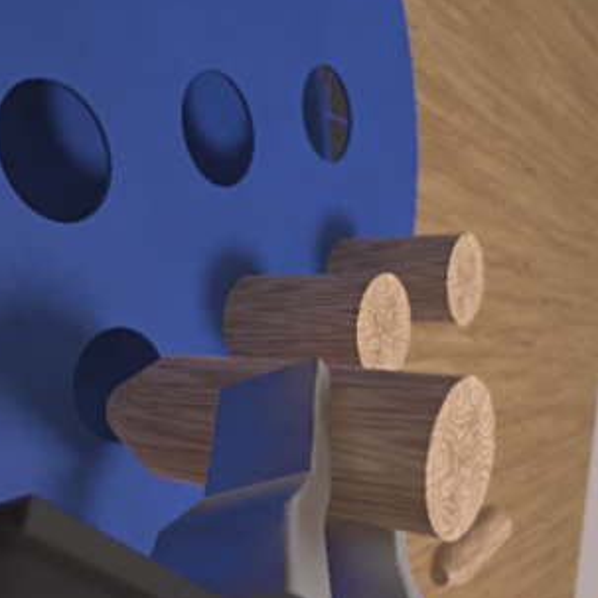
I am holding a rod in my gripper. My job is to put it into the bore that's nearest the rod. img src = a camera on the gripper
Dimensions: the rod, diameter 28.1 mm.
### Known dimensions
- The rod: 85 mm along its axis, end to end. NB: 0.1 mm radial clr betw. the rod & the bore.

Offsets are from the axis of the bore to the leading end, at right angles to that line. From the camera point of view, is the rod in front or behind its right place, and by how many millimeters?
In front, 2.7 mm
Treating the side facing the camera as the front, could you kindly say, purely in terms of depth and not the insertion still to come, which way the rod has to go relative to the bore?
Toward the back
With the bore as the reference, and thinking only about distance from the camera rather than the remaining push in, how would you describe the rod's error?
Closer to the camera than the target
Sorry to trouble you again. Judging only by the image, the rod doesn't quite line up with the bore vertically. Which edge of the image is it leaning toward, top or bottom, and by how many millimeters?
Bottom, 5.6 mm
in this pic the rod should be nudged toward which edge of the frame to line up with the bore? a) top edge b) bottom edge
a
